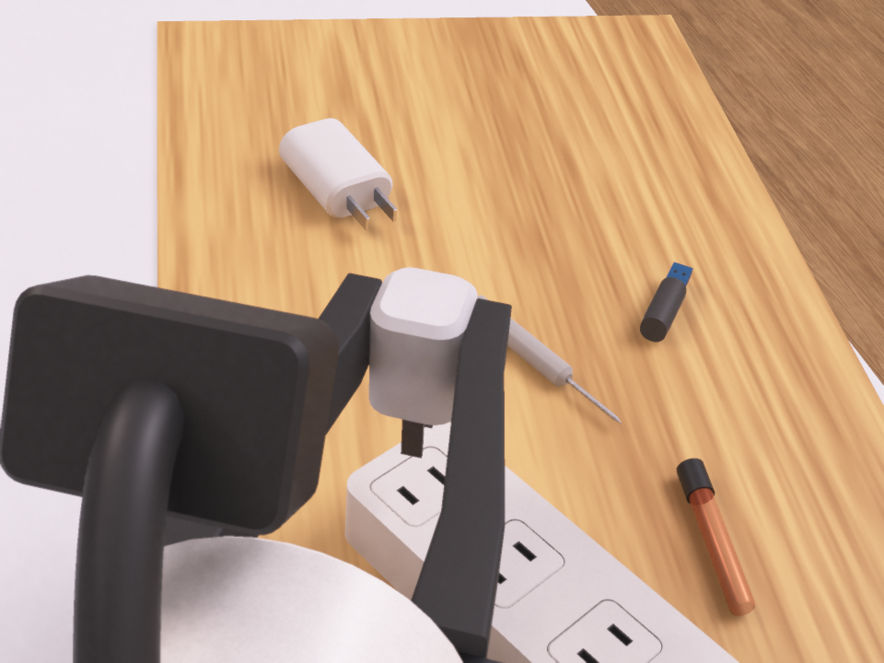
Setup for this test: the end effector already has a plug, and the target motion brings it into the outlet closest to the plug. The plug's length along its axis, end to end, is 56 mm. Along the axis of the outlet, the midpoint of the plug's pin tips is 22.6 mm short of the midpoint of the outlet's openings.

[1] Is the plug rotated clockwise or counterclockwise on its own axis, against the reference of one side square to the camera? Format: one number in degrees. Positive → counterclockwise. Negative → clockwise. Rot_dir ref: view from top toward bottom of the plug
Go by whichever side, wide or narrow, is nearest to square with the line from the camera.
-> -12

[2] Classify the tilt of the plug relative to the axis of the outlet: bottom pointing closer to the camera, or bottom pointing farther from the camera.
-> closer

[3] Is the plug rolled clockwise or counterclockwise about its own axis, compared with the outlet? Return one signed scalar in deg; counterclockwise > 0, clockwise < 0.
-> 33

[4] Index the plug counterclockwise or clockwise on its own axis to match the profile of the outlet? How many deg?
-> clockwise, 33°

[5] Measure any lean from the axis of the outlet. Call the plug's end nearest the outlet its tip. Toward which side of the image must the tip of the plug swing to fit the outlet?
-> Left

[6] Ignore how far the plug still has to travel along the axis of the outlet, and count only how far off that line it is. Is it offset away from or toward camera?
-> Toward

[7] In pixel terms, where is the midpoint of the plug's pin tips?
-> x=417, y=440

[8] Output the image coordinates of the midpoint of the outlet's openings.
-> x=423, y=485

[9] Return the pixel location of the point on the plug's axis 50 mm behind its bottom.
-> x=423, y=313

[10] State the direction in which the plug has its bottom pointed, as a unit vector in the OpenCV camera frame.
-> [-0.05, 0.74, 0.67]

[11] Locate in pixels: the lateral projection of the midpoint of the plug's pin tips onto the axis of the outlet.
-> x=428, y=436

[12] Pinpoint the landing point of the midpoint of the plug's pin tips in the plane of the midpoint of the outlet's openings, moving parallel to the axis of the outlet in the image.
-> x=412, y=488

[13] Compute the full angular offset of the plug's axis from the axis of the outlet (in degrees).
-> 2°
